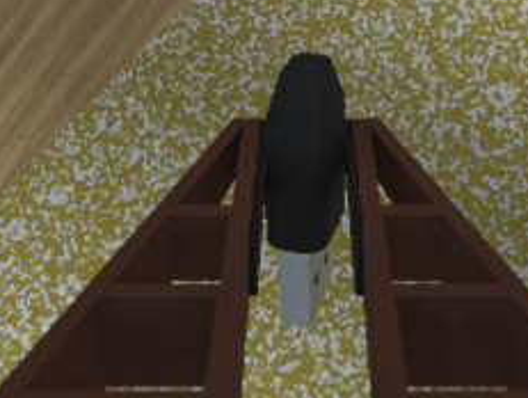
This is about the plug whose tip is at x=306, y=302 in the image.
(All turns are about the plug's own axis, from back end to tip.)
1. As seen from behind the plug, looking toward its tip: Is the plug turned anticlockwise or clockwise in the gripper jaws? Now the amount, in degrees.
Clockwise, 16.0°

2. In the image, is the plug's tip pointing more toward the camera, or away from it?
Away
